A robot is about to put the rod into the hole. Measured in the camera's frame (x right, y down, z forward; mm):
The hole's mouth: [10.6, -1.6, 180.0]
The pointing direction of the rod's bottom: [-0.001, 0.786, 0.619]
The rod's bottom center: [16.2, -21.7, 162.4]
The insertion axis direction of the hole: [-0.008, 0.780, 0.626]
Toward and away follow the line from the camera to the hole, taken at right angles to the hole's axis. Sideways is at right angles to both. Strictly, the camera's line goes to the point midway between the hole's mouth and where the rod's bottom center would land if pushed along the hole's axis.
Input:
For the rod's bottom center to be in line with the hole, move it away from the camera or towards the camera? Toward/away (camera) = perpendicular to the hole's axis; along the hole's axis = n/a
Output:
Away
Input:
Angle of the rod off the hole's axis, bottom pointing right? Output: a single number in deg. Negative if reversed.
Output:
0
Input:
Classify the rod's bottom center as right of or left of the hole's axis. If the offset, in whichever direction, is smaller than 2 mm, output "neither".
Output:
Right
